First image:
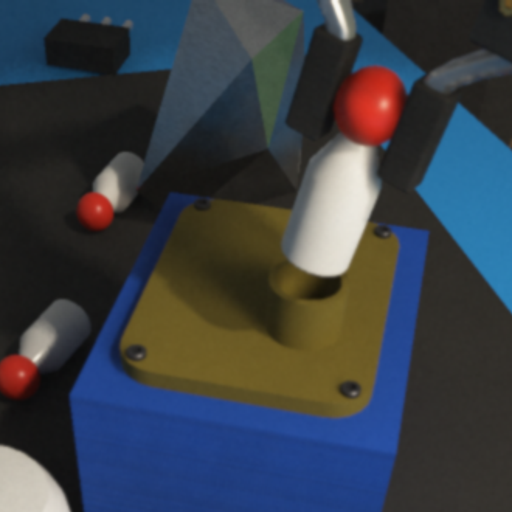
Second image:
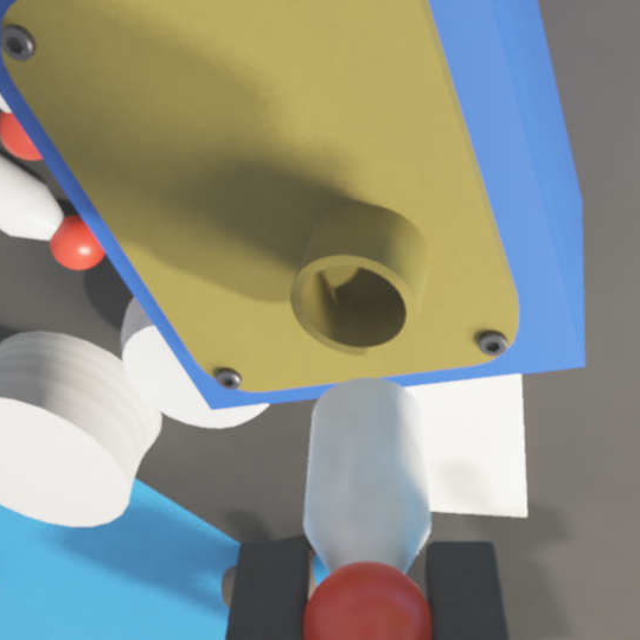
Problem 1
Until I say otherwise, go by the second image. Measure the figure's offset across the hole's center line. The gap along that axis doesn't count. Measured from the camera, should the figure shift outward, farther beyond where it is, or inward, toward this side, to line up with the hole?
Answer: Inward
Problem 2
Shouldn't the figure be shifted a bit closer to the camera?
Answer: Yes
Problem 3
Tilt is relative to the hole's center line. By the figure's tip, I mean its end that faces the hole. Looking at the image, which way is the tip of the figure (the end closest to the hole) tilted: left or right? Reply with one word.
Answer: left
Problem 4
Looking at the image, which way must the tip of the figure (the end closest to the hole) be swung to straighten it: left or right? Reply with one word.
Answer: right
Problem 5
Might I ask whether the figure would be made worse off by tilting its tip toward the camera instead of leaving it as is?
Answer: No
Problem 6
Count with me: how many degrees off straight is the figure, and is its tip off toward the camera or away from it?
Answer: 8 degrees, away from the camera.
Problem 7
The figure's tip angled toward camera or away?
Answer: away
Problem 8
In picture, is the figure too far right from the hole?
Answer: Yes
